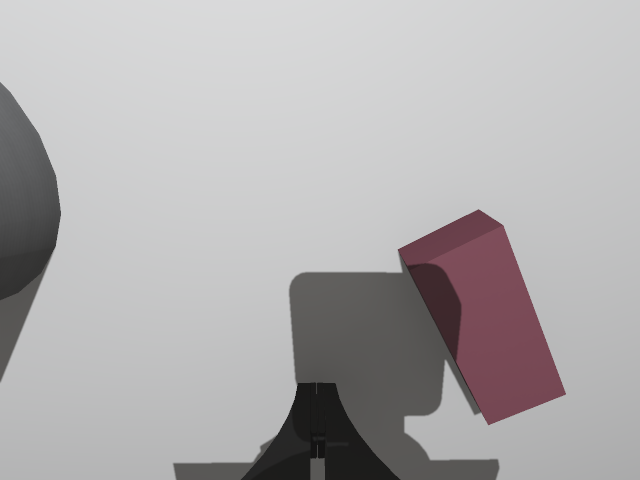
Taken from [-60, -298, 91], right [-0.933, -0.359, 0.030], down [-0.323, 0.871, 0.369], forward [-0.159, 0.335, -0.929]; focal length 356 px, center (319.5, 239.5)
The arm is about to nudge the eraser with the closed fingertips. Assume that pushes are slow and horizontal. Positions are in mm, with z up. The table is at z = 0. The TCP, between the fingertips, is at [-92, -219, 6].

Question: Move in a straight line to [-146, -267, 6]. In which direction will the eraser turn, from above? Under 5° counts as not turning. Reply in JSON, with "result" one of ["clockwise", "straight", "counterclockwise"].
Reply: {"result": "counterclockwise"}

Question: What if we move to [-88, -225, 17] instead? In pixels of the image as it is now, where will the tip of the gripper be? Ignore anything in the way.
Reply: [310, 405]

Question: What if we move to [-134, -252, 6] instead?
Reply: [486, 348]
